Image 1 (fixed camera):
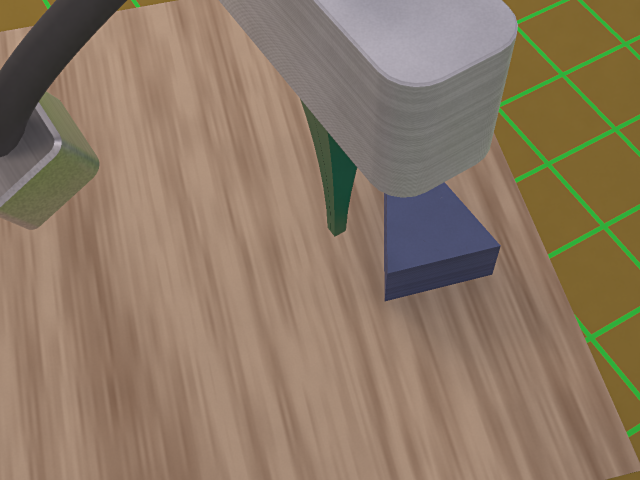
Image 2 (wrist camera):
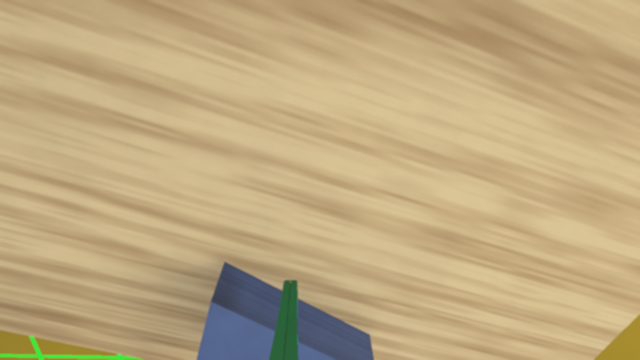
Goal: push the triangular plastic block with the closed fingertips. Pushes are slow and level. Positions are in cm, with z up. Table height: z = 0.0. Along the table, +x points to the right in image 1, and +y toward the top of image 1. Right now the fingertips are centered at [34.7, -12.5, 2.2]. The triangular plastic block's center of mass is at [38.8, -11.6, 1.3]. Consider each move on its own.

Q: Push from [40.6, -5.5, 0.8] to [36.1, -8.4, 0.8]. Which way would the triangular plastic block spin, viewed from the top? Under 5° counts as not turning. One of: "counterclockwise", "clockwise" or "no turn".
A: counterclockwise

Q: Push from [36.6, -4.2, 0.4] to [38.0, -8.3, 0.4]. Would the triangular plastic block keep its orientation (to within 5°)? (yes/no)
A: yes

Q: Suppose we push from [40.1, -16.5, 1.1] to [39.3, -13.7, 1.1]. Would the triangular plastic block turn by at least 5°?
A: No.
